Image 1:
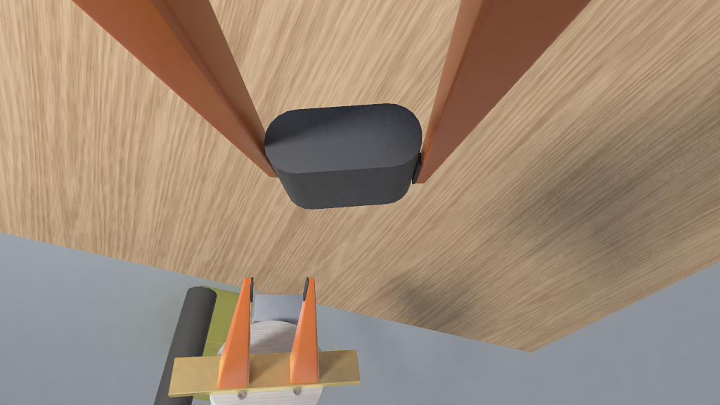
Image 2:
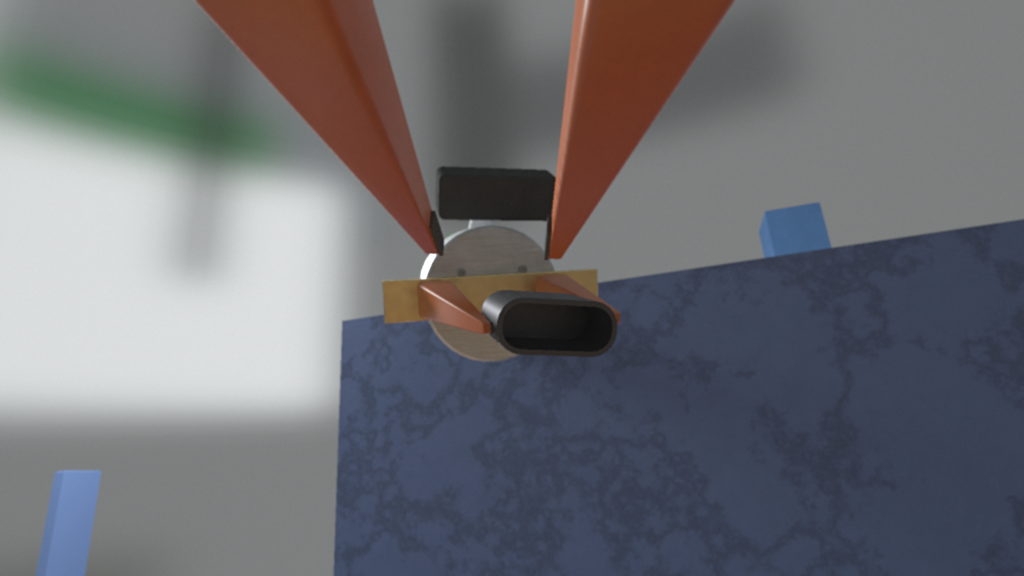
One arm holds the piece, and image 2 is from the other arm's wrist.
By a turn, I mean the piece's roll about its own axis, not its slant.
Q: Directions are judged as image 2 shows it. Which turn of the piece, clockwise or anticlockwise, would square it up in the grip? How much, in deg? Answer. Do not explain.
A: 7 deg anticlockwise
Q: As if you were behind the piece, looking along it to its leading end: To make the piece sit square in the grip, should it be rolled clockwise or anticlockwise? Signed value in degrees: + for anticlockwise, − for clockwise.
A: -7
